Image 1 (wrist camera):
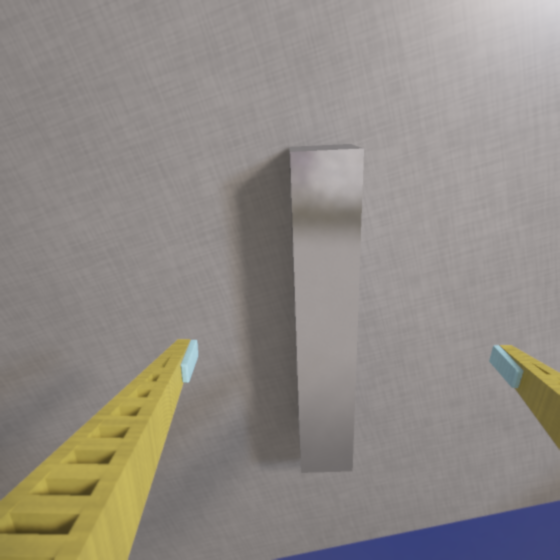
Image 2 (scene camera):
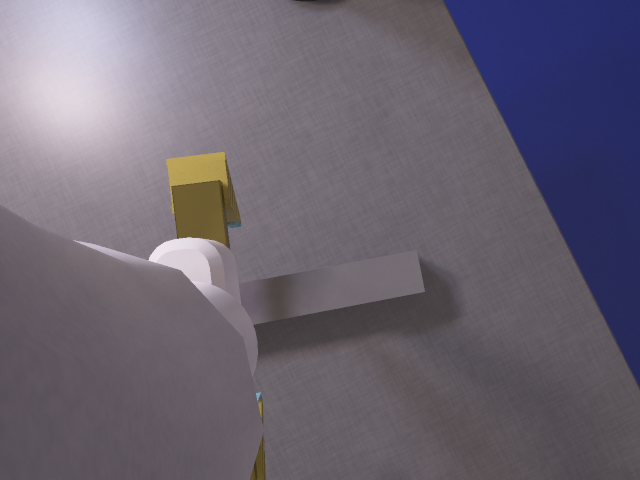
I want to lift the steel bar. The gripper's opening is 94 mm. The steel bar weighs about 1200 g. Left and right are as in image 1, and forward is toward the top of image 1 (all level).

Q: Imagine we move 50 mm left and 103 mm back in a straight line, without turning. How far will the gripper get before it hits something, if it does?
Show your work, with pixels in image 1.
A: Path of the gripper's tip: (344, 350) to (211, 558)
Height above the table: 81 mm to 81 mm
Nothing is in the way.
Answer: All the way
